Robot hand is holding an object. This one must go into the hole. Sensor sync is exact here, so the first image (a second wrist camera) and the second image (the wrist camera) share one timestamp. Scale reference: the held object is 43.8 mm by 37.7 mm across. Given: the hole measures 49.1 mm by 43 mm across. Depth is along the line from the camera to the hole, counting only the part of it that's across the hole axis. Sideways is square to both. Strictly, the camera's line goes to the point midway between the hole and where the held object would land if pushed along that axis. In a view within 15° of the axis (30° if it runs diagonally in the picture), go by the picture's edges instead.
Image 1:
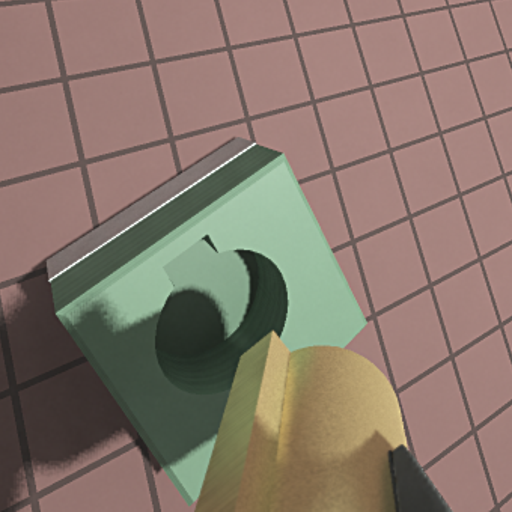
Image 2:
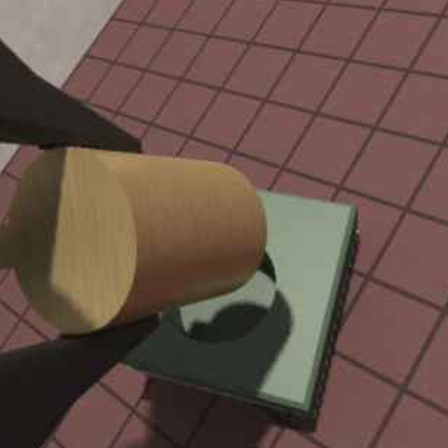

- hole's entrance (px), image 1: x=226, y=320
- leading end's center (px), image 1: x=322, y=424
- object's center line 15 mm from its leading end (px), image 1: x=321, y=479
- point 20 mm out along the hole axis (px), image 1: x=252, y=352
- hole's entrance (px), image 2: x=217, y=284
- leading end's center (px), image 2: x=209, y=229
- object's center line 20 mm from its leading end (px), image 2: x=162, y=233
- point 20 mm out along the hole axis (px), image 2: x=202, y=265
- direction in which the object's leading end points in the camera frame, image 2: [0.51, -0.10, 0.86]
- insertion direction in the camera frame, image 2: [0.18, 0.36, 0.92]
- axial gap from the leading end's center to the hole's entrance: 45.7 mm
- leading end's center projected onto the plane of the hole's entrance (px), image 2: x=242, y=282
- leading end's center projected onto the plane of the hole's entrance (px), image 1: x=246, y=334
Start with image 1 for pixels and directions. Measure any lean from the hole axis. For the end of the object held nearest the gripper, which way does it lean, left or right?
left
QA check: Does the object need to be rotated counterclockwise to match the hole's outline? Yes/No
No
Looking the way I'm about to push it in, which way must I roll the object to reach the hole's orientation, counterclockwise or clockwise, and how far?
Clockwise, 11°.
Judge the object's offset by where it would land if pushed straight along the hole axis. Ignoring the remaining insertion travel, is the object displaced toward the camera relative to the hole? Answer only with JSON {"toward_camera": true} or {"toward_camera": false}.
{"toward_camera": false}
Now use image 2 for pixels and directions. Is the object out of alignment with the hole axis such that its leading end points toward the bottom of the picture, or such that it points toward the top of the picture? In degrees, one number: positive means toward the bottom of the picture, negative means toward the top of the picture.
-24
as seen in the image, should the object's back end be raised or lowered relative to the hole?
it should be raised.
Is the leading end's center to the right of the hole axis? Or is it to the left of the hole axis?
right
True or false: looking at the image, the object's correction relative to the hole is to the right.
False
